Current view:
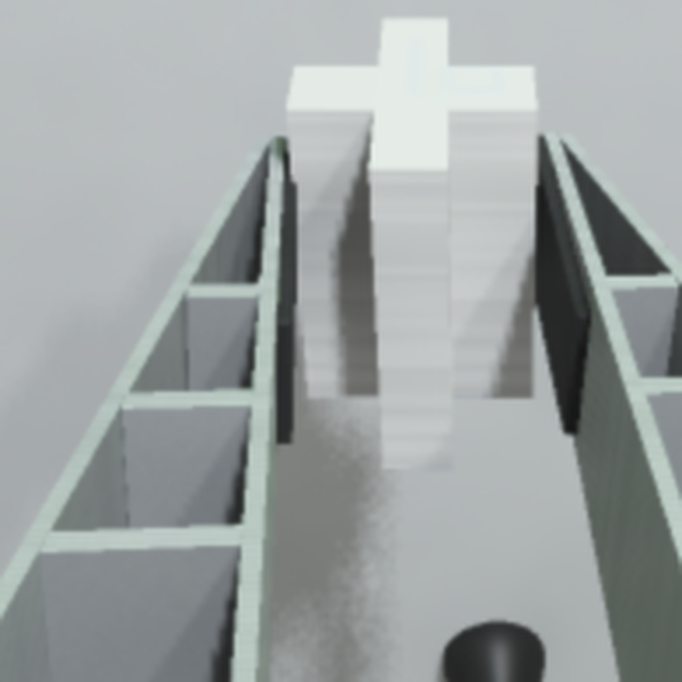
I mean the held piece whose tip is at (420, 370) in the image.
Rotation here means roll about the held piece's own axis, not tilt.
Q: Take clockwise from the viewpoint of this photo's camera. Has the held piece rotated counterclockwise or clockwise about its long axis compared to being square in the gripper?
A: clockwise
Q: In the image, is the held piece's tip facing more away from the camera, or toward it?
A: away
